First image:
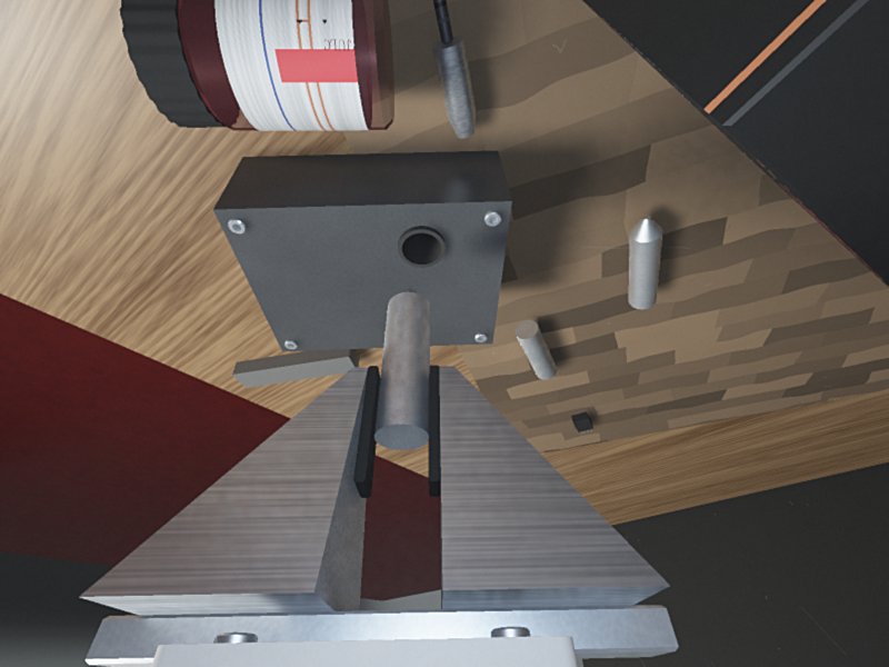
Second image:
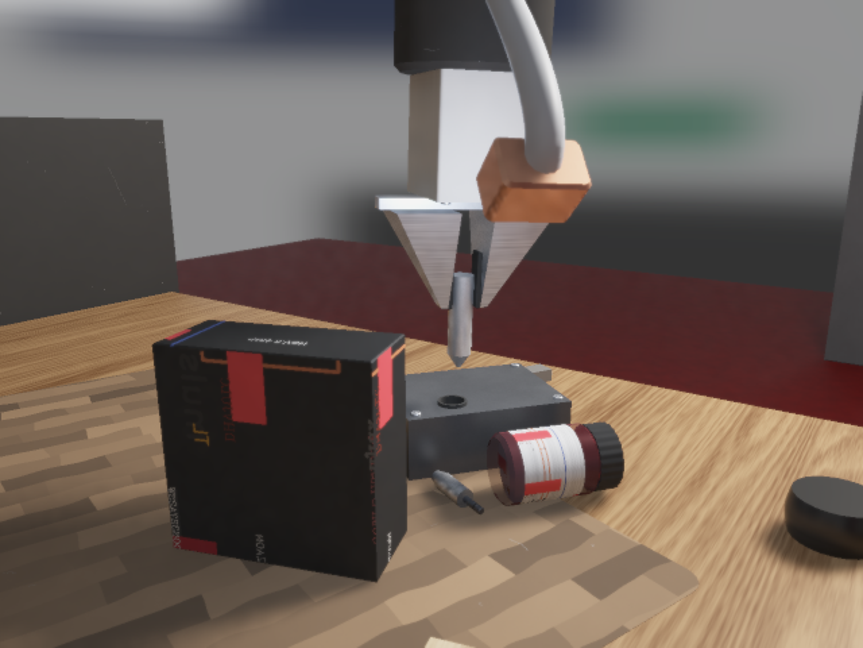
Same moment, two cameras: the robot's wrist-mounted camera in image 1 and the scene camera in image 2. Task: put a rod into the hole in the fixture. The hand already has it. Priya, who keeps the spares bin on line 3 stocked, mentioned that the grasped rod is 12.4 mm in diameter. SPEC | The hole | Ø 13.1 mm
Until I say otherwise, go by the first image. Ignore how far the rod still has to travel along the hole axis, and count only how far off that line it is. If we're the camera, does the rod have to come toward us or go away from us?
toward us
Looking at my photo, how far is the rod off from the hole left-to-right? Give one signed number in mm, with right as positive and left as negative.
-4 mm
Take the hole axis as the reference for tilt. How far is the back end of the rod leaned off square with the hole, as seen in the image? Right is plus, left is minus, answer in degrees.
-2°
